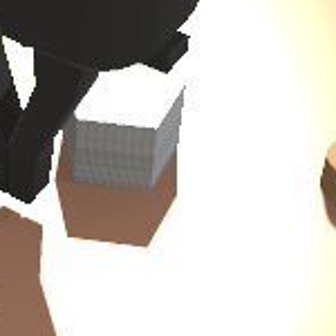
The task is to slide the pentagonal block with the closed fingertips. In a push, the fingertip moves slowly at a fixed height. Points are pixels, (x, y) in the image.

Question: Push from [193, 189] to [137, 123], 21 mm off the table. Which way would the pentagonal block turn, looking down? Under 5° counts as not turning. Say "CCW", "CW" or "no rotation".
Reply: no rotation
